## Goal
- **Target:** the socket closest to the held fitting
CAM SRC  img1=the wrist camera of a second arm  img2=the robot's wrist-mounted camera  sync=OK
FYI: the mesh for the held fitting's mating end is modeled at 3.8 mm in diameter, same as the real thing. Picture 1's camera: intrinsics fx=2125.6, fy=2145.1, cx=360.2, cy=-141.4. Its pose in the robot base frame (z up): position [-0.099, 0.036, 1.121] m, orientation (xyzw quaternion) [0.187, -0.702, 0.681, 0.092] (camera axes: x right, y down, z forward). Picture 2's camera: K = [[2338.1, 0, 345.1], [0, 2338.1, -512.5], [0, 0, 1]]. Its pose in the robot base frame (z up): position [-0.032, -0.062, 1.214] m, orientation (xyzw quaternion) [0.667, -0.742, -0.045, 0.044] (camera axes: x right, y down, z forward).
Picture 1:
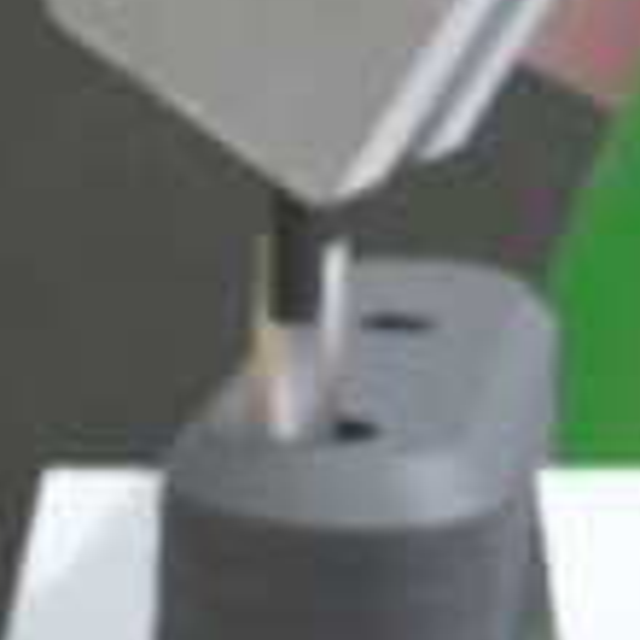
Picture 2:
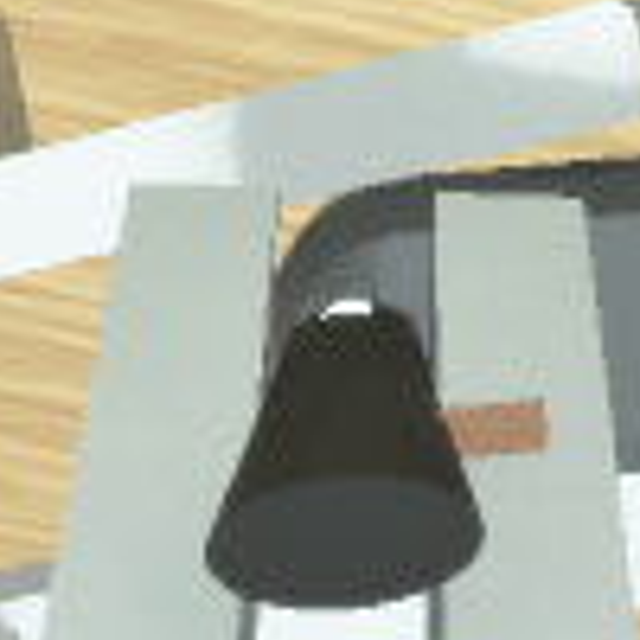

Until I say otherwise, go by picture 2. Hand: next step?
Shift the held fitting 2 mm right and 1 mm down in the image. Then push it straight in.
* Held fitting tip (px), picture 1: (293, 432)
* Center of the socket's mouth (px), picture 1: (331, 429)
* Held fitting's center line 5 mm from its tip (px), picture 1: (300, 317)
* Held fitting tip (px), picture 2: (351, 320)
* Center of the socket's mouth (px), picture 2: (384, 344)
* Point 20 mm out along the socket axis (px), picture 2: (377, 401)
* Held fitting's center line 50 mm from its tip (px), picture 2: (345, 503)
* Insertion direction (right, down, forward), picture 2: [0.03, 0.22, 0.97]
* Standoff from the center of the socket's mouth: 0 mm
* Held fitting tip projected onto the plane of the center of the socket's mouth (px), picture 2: (351, 319)
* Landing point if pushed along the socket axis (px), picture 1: (293, 436)
